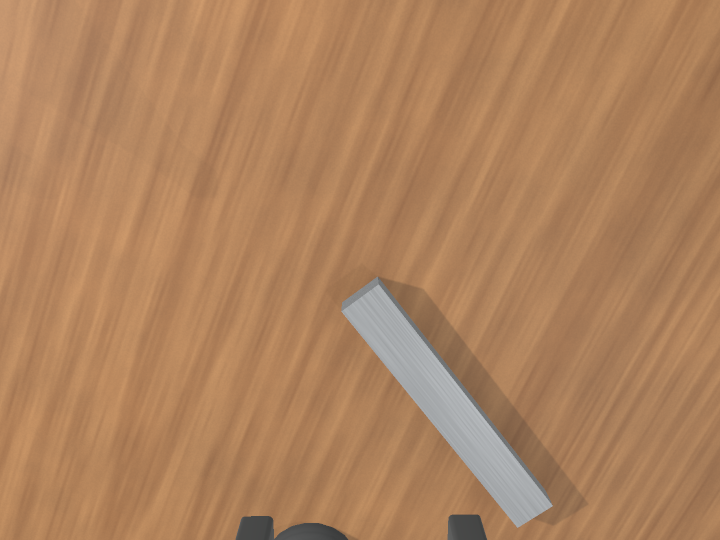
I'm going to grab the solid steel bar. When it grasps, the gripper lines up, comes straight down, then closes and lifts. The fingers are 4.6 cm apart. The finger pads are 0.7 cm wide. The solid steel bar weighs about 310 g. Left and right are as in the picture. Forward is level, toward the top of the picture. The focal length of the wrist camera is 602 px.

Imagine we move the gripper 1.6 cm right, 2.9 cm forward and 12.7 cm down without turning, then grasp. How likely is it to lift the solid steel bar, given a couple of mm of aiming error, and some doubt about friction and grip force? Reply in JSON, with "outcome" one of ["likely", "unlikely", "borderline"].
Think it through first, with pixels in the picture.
Open fingertips: (343, 287) and (444, 286)
Their height above the table: 0.8 cm
Way in: clear.
The fingers overlap it by 0.5 cm from their tips.
They only catch its edge, so the first finger pushes it aside.
Answer: {"outcome": "unlikely"}
